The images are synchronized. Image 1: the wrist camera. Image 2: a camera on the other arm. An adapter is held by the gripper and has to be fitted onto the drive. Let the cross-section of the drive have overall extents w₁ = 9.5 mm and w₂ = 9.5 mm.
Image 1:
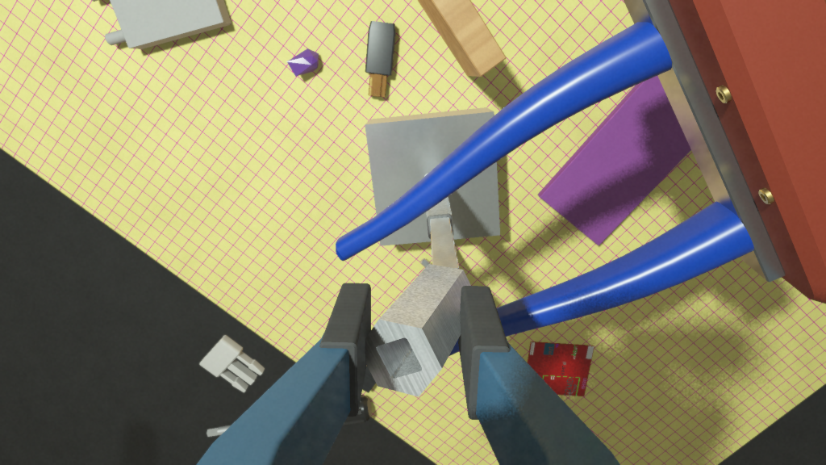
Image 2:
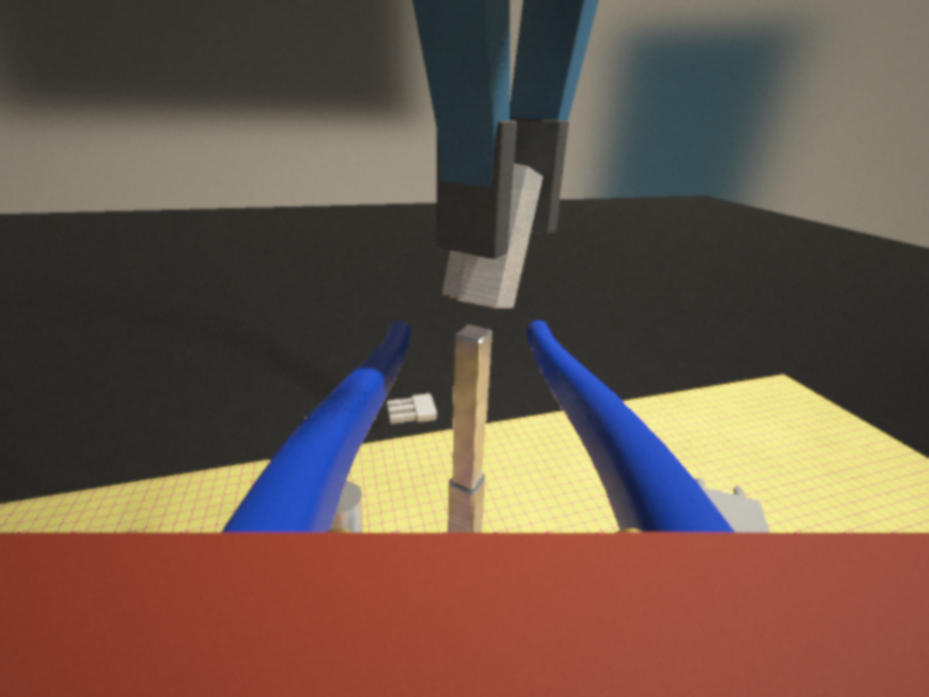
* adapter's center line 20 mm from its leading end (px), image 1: (425, 321)
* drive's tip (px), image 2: (473, 331)
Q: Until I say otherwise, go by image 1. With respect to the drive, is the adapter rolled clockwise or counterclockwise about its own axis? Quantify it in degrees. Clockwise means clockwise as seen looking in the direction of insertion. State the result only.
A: counterclockwise, 22.1°
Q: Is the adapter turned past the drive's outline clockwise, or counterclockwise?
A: counterclockwise
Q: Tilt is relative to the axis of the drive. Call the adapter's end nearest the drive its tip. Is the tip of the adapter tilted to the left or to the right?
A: The tip is tilted to the right.
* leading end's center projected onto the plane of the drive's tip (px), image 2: (476, 330)
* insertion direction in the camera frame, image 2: [-0.03, 0.89, 0.45]
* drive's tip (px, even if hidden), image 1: (447, 281)
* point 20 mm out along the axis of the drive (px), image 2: (476, 274)
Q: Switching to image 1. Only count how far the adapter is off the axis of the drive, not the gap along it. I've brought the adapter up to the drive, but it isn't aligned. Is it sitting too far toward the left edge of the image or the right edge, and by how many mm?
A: The left edge, 1 mm
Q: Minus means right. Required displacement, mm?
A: -1 mm
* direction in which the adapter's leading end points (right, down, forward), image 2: [-0.20, 0.96, 0.18]
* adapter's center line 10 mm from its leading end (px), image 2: (484, 270)
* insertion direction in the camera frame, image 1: [0.01, -0.31, 0.95]
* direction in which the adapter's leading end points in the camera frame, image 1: [0.34, -0.29, 0.89]
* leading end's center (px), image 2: (477, 300)
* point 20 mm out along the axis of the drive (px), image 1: (450, 307)
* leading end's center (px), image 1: (444, 294)
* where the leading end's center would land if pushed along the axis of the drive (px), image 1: (443, 281)
